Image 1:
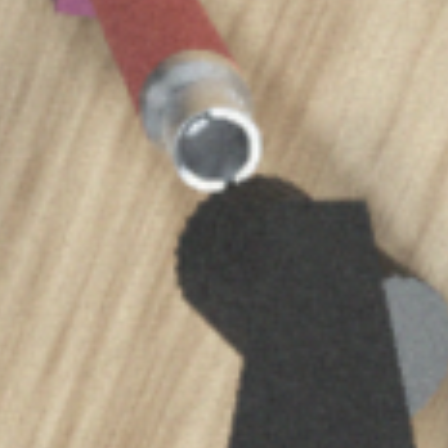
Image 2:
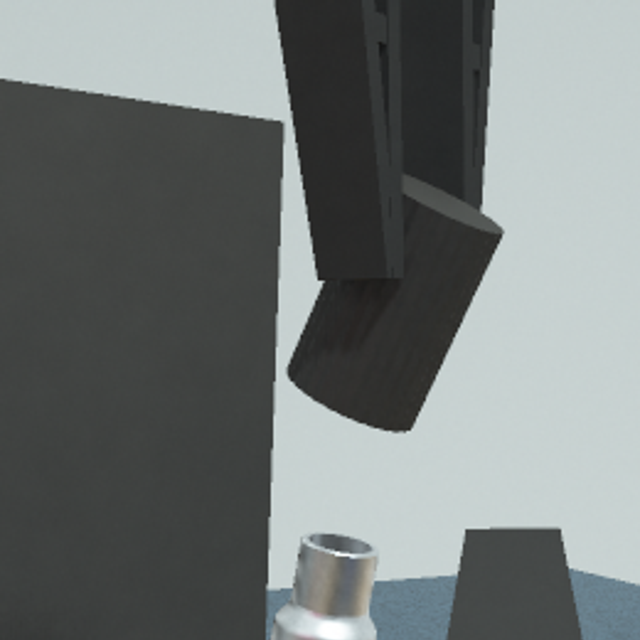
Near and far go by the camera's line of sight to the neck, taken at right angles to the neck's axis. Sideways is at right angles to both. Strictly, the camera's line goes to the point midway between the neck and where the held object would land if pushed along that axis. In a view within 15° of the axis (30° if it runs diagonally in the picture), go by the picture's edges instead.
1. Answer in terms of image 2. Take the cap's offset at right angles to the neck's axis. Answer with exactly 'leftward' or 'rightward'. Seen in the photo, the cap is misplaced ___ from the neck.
leftward
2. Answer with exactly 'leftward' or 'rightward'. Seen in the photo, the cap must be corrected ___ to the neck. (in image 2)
rightward
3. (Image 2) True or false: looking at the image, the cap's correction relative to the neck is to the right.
True
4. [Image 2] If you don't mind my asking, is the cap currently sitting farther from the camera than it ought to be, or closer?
closer
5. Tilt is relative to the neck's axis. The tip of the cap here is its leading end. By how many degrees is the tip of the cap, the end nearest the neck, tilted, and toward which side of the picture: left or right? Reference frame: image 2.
13.8° to the left
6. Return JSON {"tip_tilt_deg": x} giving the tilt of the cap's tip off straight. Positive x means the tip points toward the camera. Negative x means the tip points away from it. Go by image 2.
{"tip_tilt_deg": -6.6}
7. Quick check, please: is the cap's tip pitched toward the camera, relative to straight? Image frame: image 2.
No
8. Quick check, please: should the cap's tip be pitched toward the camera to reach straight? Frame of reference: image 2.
Yes
